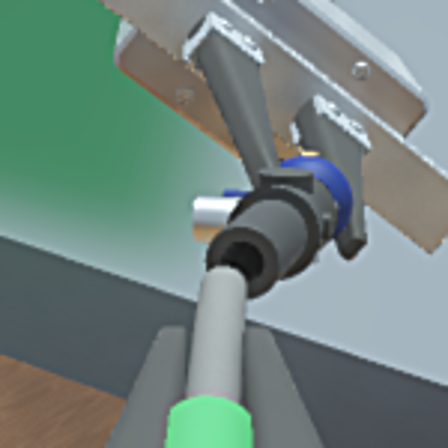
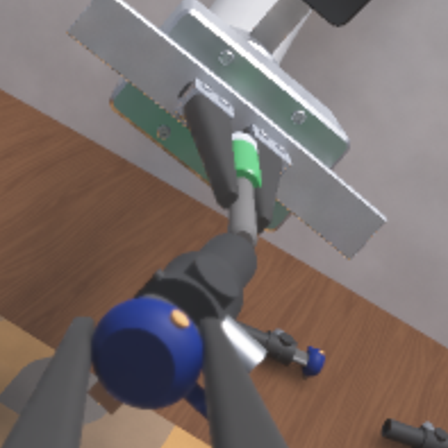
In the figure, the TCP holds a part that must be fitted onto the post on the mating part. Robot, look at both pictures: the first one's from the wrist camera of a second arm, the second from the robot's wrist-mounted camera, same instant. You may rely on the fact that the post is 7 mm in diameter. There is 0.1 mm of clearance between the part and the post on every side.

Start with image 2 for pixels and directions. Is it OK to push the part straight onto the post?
No. Swing the part's back end 13° to the right and 3° further from the camera, pivoting on its leading end. Shift the part 3.1 mm to the right. Then guide it straight on.
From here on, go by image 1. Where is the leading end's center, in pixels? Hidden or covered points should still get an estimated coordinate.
x=242, y=263
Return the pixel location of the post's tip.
x=223, y=286
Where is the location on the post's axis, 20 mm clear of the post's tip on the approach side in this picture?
x=227, y=243
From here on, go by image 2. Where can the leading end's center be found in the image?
x=229, y=260
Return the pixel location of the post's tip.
x=242, y=240
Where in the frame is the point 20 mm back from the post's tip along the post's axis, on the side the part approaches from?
x=243, y=267
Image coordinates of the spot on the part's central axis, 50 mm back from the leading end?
x=163, y=335
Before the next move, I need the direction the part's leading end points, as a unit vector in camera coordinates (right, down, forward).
[0.30, -0.30, 0.91]
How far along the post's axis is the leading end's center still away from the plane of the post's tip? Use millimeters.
15.7 mm
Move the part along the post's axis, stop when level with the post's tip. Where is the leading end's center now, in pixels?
x=229, y=239
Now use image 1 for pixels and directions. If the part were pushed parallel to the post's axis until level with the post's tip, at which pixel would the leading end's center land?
x=240, y=297
